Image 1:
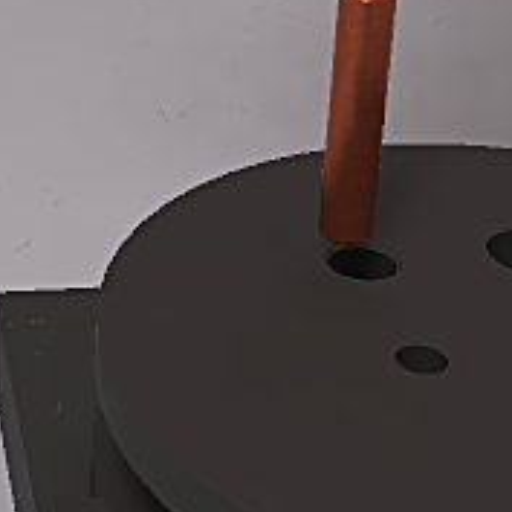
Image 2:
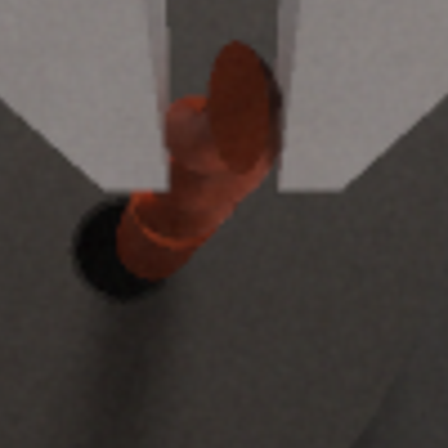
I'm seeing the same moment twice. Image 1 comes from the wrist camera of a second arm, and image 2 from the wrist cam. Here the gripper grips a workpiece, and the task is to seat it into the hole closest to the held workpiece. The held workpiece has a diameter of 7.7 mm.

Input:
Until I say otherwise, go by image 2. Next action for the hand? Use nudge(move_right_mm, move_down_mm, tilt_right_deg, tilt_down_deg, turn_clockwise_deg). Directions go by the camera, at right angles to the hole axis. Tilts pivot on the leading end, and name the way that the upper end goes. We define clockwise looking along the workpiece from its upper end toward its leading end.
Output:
nudge(-2.9, 0.6, 0, 1, 0)
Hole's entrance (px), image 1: (362, 260)
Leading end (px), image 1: (345, 234)
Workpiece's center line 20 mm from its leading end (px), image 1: (357, 107)
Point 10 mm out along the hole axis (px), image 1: (369, 198)
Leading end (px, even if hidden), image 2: (153, 242)
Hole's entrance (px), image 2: (123, 250)
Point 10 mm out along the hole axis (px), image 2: (126, 243)
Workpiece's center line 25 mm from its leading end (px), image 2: (169, 216)
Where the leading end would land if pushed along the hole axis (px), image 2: (151, 245)
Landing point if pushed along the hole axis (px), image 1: (342, 260)
